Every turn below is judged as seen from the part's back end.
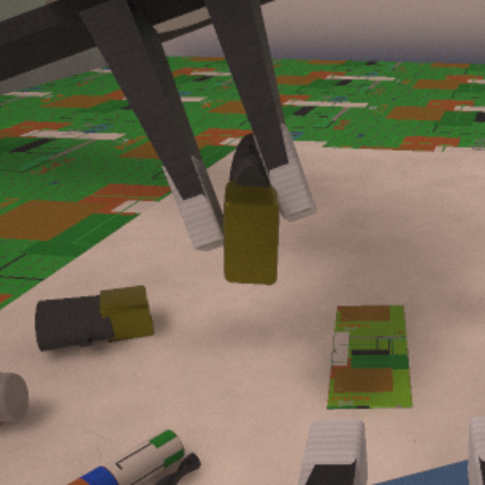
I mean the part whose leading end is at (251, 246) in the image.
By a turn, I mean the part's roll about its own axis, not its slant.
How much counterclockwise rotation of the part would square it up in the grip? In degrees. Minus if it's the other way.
-25
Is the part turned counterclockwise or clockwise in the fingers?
Counterclockwise
